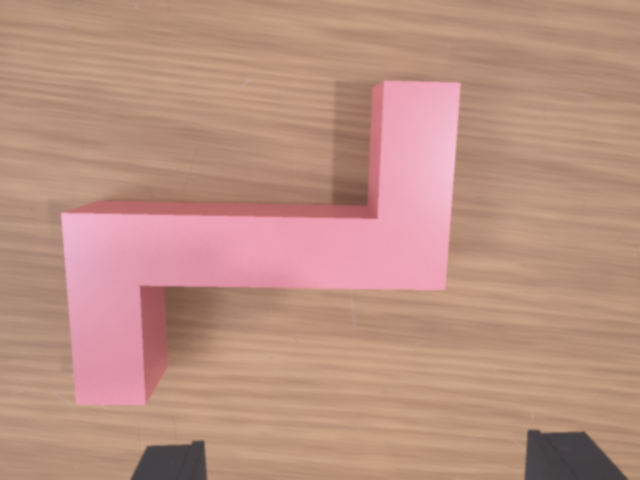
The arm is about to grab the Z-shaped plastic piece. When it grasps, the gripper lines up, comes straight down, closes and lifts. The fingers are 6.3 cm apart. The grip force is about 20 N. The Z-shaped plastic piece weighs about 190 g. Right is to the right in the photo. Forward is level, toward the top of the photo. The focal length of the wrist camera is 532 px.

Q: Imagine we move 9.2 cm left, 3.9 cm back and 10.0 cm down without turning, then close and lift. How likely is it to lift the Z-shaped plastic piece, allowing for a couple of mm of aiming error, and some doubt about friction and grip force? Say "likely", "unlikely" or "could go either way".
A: could go either way

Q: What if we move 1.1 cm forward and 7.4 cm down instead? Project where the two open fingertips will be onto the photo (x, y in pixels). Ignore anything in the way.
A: (247, 302) and (437, 296)

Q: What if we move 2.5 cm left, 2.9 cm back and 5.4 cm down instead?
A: (162, 447) and (367, 440)

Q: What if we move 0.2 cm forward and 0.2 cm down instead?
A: (209, 460) and (520, 450)

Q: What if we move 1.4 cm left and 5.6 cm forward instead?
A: (110, 194) and (468, 185)

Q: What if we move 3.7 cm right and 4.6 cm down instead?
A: (368, 369) and (588, 363)
